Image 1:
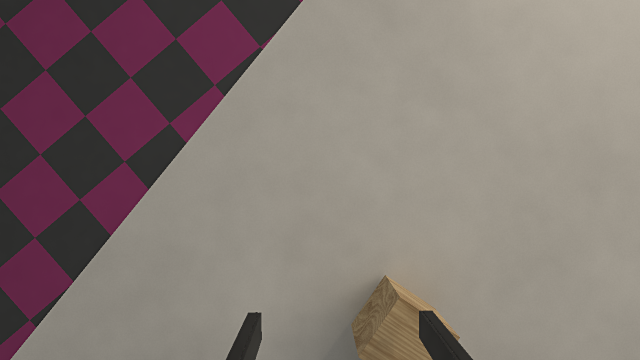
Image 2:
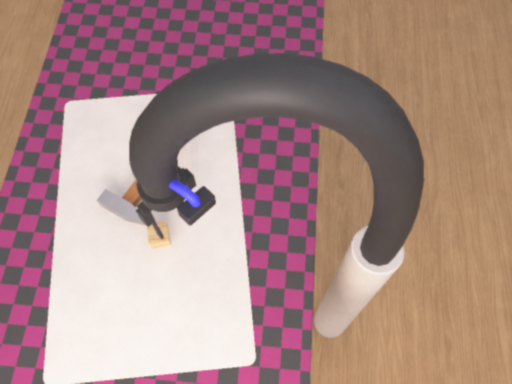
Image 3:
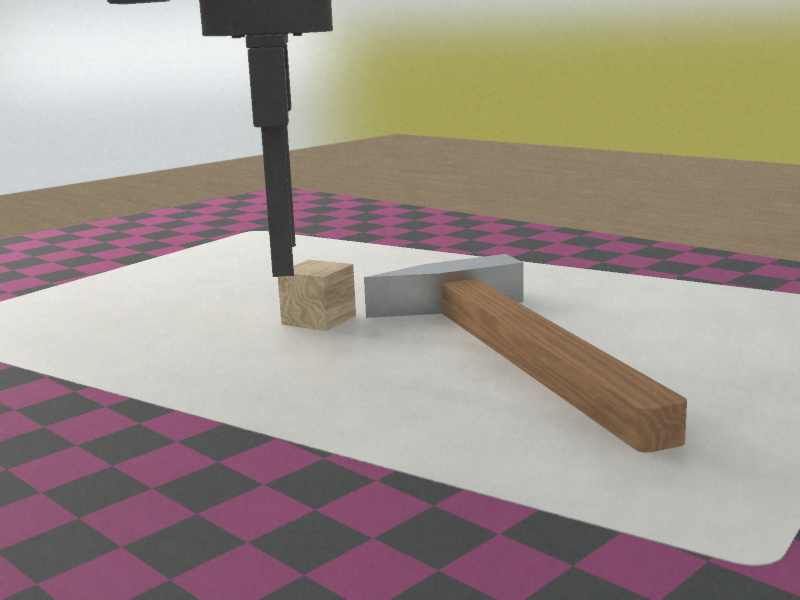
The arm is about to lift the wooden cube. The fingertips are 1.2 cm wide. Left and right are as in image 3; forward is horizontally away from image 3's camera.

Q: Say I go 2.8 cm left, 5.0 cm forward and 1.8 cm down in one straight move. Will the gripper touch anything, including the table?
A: No.
